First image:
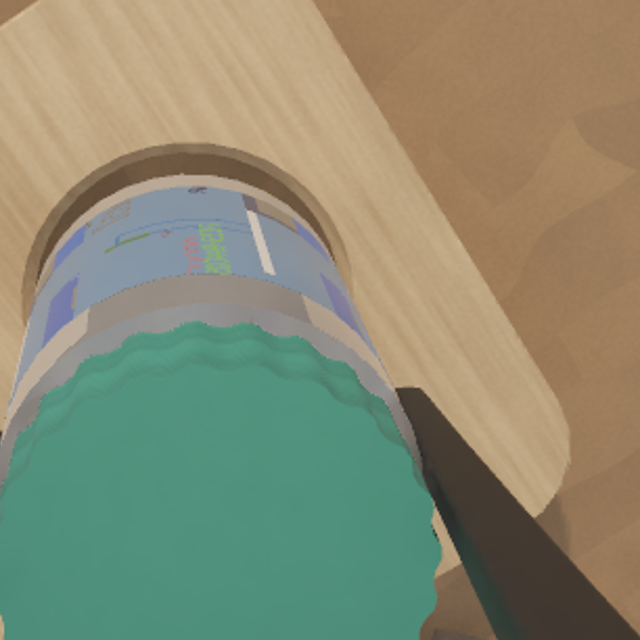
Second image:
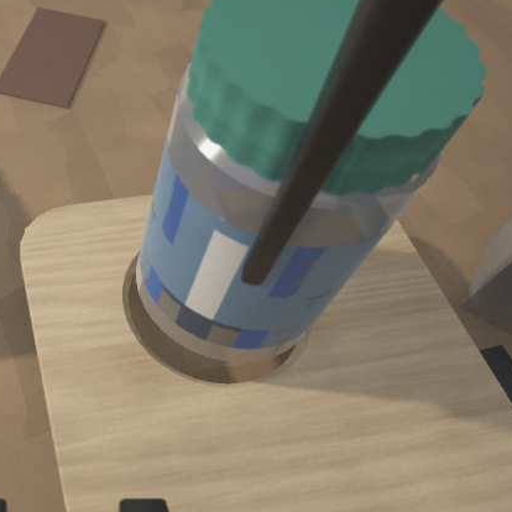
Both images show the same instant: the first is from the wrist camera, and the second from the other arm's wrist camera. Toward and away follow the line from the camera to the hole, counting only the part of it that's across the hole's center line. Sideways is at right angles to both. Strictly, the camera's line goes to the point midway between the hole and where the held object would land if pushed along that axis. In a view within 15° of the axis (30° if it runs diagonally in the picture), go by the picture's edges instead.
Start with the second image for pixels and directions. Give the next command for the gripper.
It's lined up and straight, so guide it straight in.
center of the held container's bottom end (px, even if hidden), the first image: [189, 322]
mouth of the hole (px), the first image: [188, 305]
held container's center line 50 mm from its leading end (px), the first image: [205, 473]
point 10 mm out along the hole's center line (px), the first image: [190, 327]
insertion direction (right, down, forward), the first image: [-0.04, -0.32, 0.95]
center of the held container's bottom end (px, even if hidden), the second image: [223, 285]
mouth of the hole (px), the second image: [216, 300]
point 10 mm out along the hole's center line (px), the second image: [225, 280]
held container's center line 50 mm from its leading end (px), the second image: [291, 143]
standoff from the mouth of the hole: 7.9 mm
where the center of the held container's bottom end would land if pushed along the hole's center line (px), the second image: [216, 300]
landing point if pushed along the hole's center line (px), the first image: [187, 305]
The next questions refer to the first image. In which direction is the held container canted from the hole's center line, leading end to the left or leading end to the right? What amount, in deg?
0 degrees
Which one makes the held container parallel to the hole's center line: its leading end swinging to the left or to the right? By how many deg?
0 degrees
